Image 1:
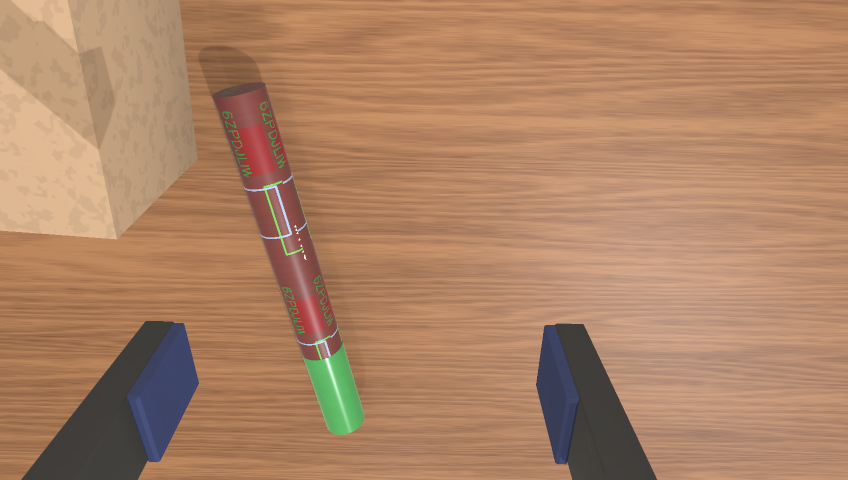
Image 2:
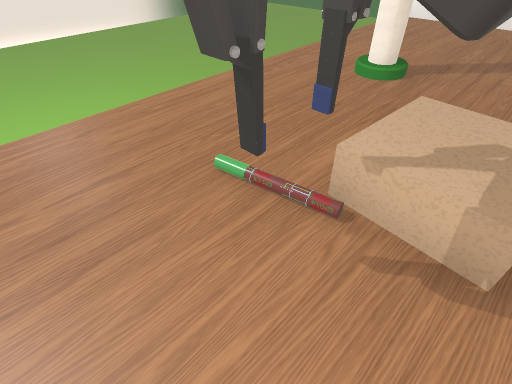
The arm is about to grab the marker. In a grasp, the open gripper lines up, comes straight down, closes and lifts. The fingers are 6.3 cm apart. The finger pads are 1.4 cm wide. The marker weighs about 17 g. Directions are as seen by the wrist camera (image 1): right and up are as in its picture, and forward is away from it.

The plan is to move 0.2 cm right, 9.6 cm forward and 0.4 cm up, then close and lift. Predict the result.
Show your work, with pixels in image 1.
Open fingertips: (311, 285) and (489, 286)
Their height above the table: 1.2 cm
Way in: a finger hits the marker at (301, 306).
Answer: A finger hits the marker on the way in.

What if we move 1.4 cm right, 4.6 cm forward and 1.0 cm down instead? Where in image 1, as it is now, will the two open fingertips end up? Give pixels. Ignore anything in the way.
(318, 356) and (556, 357)

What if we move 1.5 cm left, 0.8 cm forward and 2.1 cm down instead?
(134, 451) and (456, 453)

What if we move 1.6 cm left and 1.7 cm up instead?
(106, 258) and (453, 260)

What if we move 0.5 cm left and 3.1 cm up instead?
(165, 180) and (511, 182)
